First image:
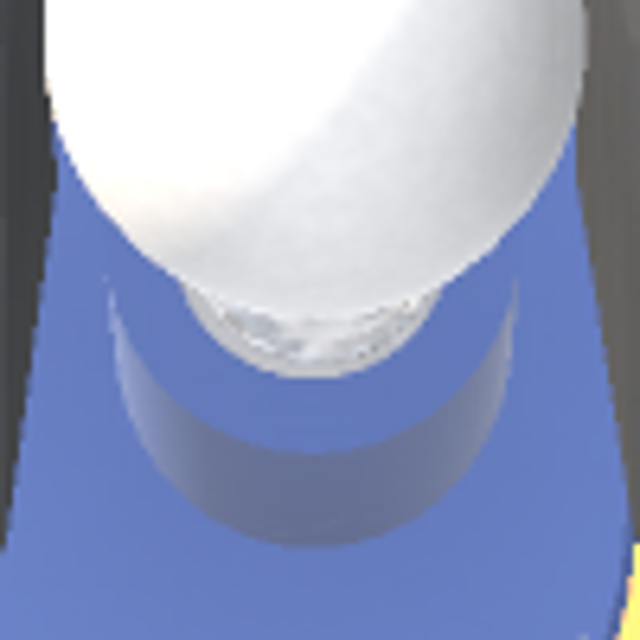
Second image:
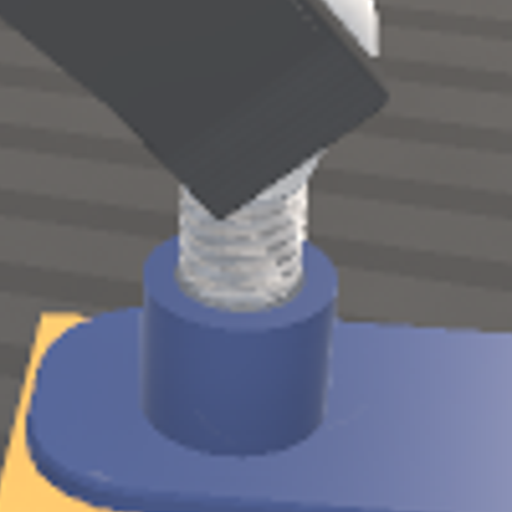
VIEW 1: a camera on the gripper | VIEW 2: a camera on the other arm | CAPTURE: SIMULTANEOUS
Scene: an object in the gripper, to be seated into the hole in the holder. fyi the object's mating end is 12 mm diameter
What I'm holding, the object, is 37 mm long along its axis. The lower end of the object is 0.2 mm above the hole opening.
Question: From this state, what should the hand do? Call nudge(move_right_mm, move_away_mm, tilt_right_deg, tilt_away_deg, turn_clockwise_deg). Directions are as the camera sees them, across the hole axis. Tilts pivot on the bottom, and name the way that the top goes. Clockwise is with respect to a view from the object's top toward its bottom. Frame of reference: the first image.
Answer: nudge(-0.2, 0.1, 0, 0, 0)
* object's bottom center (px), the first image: (315, 230)
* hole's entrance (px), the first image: (312, 229)
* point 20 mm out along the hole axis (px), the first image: (310, 68)
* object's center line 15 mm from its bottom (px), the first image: (315, 111)
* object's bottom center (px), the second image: (239, 275)
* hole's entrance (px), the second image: (240, 275)
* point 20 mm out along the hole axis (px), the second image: (250, 91)
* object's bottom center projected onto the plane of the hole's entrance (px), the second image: (239, 276)
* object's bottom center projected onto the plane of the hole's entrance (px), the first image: (315, 231)

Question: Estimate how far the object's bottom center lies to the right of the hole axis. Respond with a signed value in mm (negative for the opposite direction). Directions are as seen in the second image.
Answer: 0
